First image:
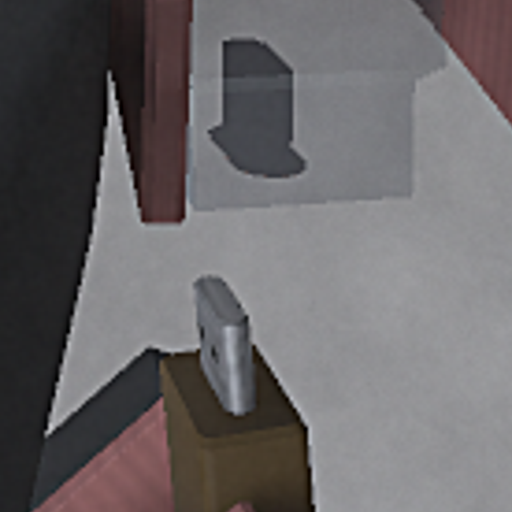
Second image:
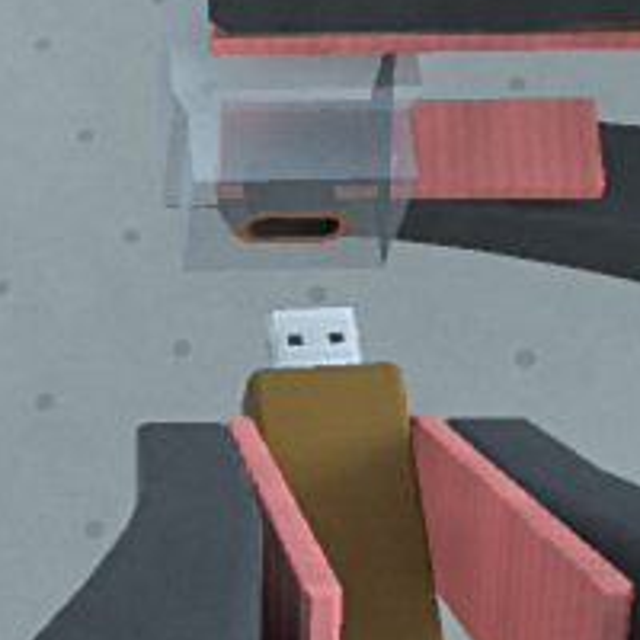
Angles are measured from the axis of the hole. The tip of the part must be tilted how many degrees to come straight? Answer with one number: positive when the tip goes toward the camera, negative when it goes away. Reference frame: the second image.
-5.4°
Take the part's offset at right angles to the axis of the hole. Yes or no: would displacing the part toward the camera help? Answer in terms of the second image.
No
